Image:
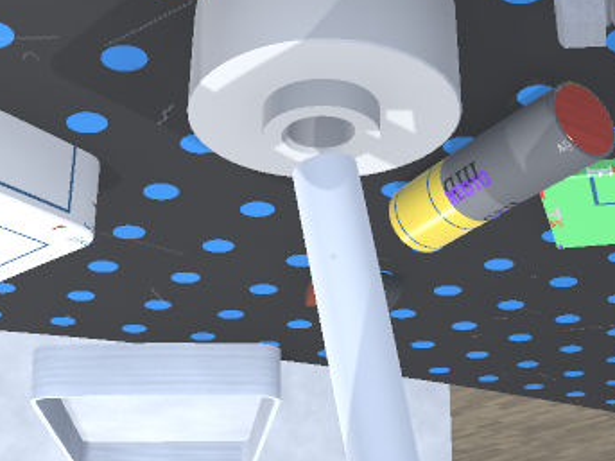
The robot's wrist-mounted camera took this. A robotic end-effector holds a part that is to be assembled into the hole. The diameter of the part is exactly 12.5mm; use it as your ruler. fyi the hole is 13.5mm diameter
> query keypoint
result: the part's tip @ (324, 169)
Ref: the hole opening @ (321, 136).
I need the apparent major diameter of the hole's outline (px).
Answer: 68
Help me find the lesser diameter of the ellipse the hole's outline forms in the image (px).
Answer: 33
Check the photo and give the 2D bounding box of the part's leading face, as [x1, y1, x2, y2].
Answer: [292, 152, 356, 184]
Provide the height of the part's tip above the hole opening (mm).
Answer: 9
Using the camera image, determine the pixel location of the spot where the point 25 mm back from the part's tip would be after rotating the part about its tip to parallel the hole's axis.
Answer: (324, 287)
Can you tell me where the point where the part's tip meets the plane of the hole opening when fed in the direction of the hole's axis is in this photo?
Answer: (324, 131)
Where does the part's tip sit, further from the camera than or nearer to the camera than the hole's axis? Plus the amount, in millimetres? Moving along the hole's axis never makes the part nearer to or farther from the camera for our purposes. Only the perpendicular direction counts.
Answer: 2 mm nearer
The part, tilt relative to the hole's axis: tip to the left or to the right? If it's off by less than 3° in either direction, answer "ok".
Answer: left
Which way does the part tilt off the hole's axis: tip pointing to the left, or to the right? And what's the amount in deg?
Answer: 10° left
